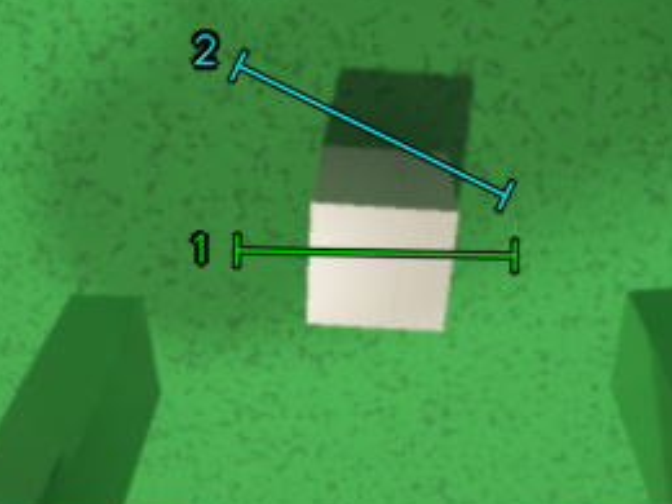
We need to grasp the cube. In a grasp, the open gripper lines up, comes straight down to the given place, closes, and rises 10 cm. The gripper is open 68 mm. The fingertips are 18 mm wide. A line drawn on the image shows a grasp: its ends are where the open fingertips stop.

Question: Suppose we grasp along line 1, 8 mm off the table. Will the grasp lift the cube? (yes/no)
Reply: yes
